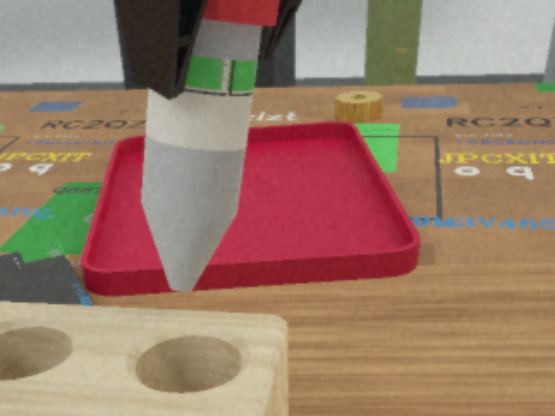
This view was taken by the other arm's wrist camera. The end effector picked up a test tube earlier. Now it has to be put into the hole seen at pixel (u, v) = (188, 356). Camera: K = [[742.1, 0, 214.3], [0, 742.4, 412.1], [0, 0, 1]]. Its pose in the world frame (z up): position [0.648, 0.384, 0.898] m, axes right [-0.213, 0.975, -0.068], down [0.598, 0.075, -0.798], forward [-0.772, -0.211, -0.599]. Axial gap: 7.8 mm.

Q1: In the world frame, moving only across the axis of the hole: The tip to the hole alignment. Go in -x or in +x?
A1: +x
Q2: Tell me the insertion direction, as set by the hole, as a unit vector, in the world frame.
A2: [0.00, 0.00, -1.00]
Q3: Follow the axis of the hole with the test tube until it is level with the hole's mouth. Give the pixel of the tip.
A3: (184, 313)
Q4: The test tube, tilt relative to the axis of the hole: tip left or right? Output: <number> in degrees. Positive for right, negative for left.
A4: -11
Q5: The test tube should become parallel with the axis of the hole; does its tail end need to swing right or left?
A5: left
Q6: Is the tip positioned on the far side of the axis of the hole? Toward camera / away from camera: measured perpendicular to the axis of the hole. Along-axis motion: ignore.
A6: yes
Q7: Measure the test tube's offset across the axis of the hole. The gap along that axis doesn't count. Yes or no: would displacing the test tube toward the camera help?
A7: Yes
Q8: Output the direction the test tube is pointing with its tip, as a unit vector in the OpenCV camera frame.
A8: [-0.12, 0.86, 0.50]
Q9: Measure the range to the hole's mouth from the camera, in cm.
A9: 18.4 cm
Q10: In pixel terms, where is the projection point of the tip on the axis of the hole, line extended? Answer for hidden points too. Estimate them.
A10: (185, 329)
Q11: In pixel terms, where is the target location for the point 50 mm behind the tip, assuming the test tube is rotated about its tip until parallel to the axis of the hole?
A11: (159, 86)
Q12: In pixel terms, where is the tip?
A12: (181, 287)
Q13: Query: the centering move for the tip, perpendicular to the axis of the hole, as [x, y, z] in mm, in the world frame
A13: [20.9, 6.4, 0.0]
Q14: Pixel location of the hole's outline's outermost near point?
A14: (191, 387)
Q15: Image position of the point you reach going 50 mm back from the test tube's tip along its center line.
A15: (201, 82)
